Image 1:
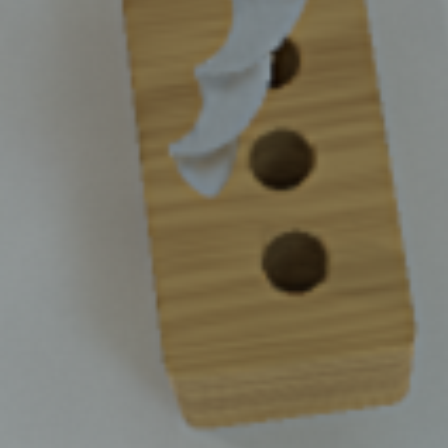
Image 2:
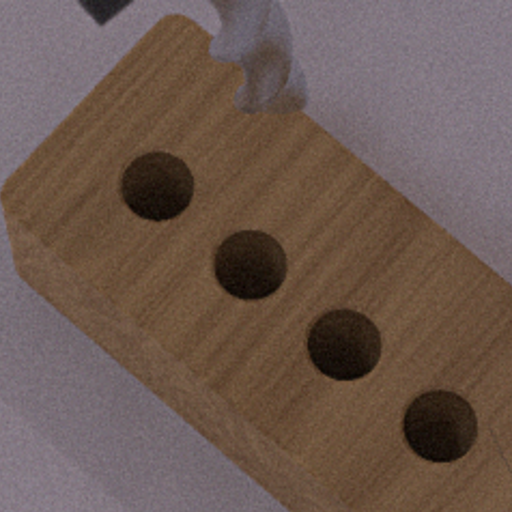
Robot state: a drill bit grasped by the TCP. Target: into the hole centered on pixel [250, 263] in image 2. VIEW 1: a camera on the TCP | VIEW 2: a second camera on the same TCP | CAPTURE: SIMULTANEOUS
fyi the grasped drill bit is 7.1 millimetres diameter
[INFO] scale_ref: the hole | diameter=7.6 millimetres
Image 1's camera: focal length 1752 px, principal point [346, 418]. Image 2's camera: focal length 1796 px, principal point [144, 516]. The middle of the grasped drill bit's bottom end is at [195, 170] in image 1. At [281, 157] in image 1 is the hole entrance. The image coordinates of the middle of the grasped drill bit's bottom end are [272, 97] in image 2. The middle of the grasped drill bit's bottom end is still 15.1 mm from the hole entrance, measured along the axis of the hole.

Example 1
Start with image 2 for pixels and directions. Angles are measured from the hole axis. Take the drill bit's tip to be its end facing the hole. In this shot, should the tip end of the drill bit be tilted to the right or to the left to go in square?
It should be tilted to the left.
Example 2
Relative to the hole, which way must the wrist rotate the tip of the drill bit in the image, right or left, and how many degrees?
Left, 8 degrees
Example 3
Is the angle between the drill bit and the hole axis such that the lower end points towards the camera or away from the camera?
away
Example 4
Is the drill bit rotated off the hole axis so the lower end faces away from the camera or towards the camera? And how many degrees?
11° away
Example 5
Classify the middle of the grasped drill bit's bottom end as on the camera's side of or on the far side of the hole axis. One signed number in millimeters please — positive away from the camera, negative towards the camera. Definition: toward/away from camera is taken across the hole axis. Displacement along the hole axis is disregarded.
12
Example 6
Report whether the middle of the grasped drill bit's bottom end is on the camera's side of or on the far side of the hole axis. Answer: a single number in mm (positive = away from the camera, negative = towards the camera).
12
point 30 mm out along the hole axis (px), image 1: [270, 35]
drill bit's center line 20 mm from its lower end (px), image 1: [227, 87]
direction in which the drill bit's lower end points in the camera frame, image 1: [-0.23, 0.26, 0.94]
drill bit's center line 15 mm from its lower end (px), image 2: [255, 55]
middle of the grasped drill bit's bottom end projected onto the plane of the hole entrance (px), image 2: [261, 156]
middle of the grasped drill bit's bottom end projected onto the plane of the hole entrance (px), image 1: [206, 223]
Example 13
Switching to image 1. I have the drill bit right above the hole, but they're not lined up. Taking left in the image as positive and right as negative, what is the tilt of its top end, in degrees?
-13°
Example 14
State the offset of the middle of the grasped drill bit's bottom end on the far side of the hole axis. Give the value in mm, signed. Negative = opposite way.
-7
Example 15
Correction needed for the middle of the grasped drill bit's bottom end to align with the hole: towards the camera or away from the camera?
away
